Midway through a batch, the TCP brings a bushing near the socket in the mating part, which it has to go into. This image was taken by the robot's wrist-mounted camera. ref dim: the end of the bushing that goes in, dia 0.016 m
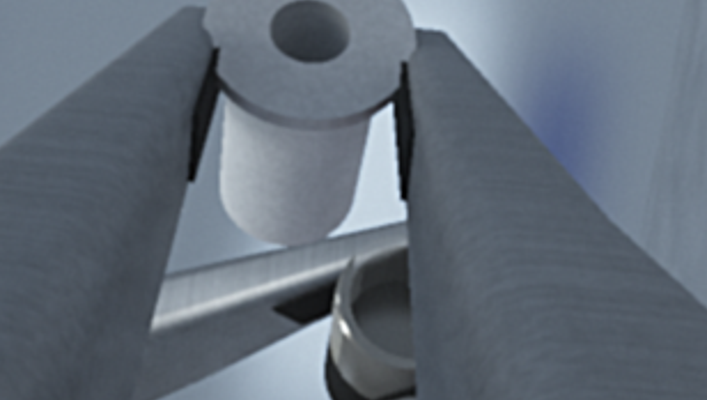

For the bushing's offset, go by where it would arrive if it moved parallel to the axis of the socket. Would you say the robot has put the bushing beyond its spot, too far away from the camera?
No
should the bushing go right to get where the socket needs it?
yes
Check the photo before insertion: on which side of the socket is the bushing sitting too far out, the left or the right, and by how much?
The left, 17.8 mm
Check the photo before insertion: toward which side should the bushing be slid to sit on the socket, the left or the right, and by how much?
The right, 17.8 mm
